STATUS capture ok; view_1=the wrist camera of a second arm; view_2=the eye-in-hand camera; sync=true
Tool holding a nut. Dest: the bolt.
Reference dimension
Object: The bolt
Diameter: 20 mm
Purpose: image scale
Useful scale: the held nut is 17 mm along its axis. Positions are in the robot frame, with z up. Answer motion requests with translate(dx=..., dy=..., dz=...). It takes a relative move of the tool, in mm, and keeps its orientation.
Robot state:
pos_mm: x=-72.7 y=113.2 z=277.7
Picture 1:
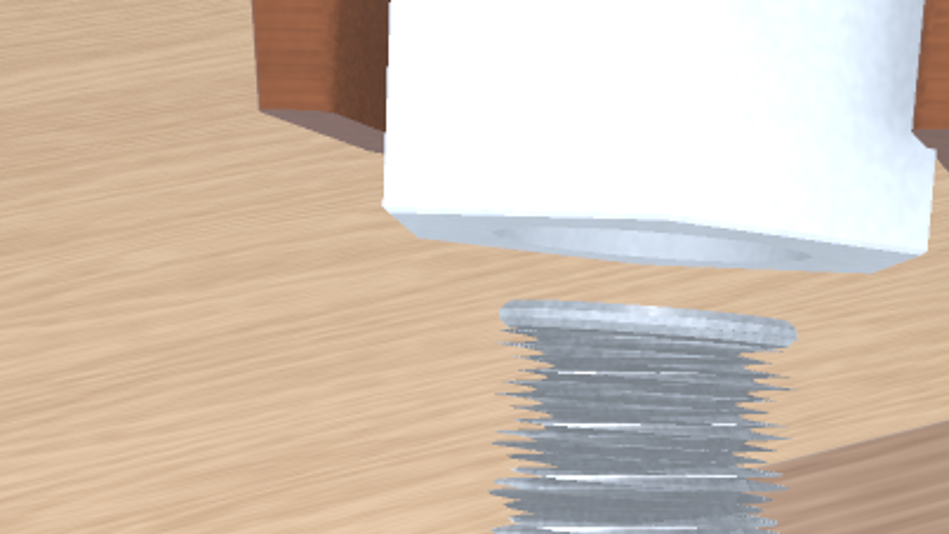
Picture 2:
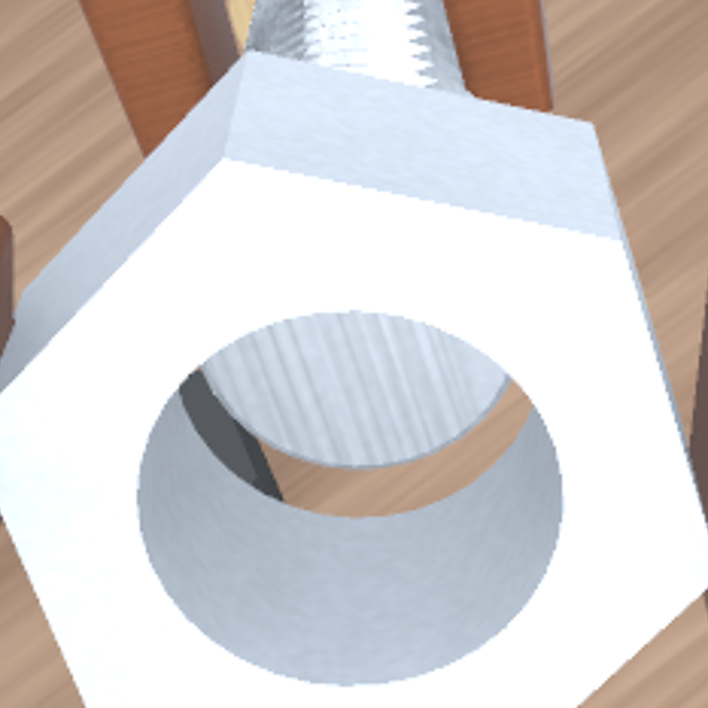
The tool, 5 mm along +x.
translate(dx=5.0, dy=0.0, dz=0.0)
